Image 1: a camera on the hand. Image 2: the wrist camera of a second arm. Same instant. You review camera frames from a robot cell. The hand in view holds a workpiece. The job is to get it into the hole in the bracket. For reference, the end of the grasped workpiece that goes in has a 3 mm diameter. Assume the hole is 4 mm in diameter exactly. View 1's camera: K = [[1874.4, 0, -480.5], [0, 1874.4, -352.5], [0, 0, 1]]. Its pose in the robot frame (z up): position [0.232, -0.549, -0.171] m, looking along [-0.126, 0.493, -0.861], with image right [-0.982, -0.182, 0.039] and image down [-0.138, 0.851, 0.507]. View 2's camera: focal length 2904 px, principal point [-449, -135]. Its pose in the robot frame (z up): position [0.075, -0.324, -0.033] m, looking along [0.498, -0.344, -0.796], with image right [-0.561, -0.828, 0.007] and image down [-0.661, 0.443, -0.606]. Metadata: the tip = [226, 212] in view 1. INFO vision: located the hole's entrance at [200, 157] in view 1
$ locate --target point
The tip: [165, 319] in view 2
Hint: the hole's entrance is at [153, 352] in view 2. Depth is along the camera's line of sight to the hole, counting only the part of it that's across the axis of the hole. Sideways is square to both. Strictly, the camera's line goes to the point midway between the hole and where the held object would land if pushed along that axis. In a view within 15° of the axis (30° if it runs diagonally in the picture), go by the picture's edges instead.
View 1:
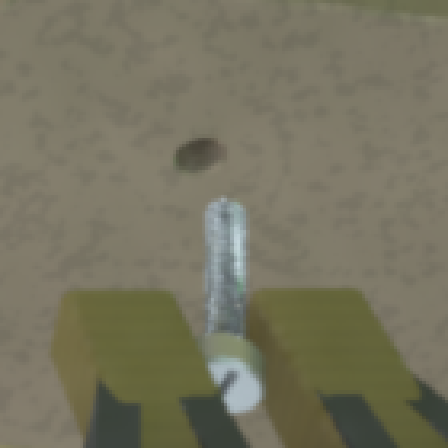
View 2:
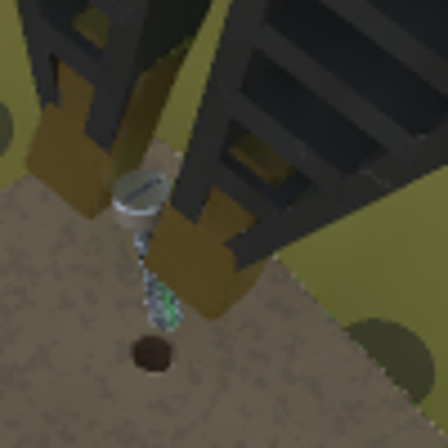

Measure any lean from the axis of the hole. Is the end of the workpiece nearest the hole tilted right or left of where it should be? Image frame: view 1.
right
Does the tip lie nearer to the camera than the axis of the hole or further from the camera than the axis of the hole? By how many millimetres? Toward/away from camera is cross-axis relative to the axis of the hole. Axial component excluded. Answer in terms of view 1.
nearer, 0.3 mm
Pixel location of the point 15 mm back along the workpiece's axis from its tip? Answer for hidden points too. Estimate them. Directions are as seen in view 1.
[224, 361]
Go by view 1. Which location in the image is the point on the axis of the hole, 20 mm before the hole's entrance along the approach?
[295, 358]
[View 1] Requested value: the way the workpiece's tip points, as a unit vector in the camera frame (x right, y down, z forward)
[0.32, -0.48, 0.81]
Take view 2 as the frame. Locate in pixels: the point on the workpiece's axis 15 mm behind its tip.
[145, 208]
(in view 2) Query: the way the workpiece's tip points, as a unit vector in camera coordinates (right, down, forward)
[0.25, 0.77, 0.59]
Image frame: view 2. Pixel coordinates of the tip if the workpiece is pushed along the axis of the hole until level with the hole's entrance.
[153, 350]
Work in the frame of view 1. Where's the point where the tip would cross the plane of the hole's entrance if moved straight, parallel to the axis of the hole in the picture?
[199, 155]
